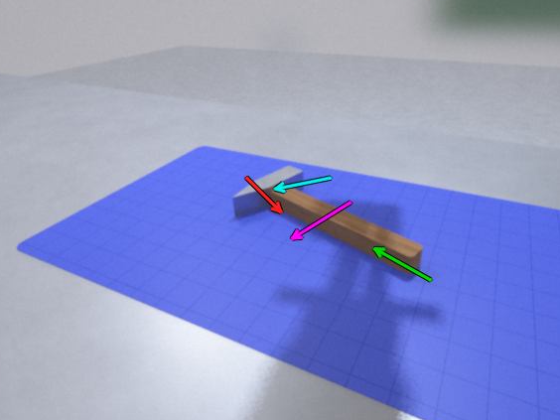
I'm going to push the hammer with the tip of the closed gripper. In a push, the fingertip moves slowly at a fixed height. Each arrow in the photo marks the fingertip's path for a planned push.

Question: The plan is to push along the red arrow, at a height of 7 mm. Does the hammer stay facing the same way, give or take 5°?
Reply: No.
